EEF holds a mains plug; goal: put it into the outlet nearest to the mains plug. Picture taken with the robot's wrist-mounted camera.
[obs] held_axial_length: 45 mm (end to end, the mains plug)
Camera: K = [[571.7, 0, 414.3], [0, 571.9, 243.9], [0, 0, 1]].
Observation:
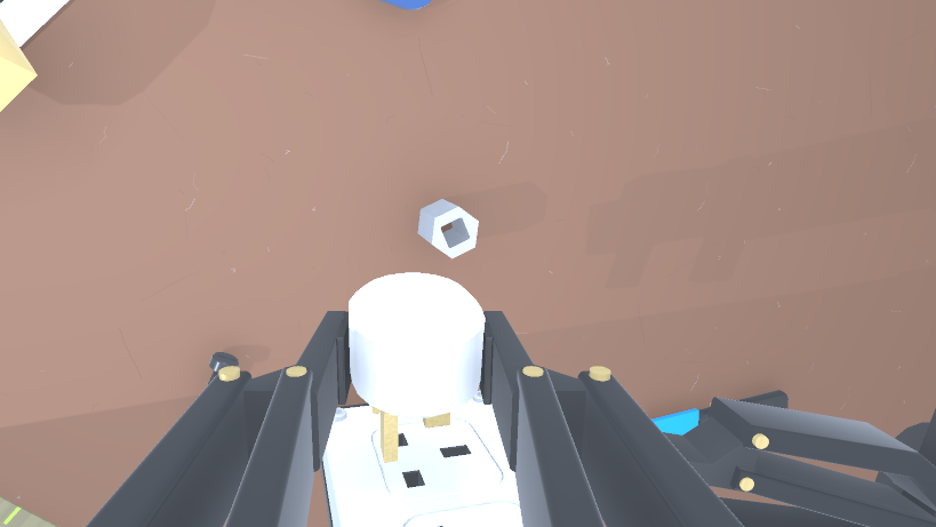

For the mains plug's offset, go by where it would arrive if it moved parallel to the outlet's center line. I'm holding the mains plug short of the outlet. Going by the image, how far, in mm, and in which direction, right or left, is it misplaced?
6.6 mm, left
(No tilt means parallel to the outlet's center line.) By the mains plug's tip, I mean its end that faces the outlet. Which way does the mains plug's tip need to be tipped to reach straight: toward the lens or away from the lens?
Toward the lens, by 9.7°.
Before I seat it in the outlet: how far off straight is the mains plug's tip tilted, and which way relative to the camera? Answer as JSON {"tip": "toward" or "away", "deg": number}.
{"tip": "away", "deg": 9.7}
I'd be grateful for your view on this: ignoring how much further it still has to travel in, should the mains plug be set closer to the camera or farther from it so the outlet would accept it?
farther
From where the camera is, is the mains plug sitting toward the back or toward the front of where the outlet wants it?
front
